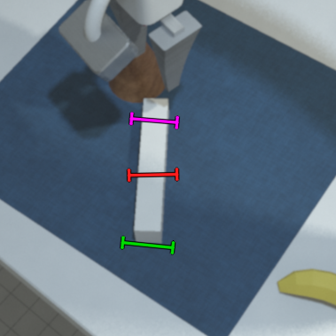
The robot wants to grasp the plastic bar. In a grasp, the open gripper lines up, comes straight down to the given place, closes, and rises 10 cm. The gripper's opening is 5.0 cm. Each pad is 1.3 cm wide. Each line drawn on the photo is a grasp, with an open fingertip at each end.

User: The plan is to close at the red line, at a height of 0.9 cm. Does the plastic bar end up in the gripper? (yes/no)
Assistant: yes
